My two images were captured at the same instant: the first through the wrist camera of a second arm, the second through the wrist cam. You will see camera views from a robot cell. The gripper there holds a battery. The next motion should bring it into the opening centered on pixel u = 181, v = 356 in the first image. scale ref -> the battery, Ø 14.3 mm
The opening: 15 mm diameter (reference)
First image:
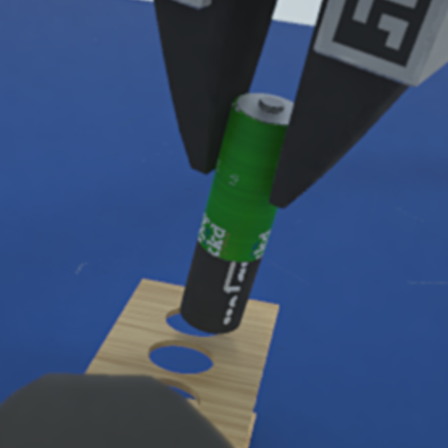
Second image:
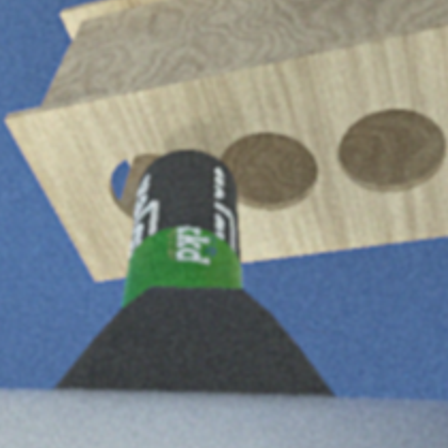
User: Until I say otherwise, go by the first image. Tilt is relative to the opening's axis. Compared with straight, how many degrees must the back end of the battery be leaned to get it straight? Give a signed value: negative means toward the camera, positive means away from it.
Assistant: +9°

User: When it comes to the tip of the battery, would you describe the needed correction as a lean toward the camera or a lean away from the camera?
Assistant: Toward

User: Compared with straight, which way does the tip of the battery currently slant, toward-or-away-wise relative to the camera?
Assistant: Away from the camera

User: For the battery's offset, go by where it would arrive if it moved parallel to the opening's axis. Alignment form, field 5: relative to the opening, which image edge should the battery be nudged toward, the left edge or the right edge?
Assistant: Left edge

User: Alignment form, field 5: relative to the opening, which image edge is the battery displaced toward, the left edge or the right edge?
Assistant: Right edge

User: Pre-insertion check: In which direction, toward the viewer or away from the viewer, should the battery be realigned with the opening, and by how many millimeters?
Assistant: Toward the viewer, 10.1 mm

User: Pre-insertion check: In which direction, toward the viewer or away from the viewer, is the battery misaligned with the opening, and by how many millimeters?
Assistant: Away from the viewer, 10.1 mm

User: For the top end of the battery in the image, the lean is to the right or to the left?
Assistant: right

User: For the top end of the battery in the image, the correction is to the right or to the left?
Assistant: left

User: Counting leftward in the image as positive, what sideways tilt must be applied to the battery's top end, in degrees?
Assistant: 5°
